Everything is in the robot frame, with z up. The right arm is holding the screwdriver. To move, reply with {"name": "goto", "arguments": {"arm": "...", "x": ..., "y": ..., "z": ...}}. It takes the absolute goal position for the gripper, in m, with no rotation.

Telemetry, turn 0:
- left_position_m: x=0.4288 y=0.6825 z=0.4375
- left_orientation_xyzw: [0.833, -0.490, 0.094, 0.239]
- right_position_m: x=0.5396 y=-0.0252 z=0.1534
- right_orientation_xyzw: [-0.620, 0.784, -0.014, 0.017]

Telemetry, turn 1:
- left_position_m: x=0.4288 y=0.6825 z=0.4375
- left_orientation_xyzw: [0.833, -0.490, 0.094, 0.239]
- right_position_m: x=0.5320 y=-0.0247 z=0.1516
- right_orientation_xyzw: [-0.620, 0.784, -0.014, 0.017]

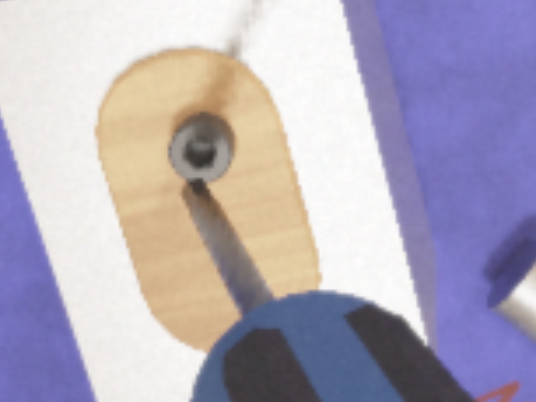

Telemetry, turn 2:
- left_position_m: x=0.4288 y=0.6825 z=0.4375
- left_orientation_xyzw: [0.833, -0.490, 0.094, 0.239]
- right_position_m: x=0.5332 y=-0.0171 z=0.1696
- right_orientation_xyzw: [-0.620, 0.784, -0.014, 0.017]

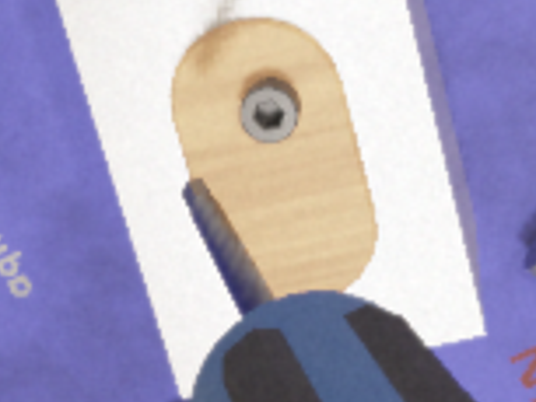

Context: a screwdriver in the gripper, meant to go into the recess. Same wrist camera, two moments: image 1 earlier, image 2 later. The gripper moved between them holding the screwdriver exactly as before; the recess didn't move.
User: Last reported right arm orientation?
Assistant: [-0.620, 0.784, -0.014, 0.017]
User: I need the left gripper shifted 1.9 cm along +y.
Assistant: {"name": "goto", "arguments": {"arm": "left", "x": 0.4288, "y": 0.7015, "z": 0.4375}}
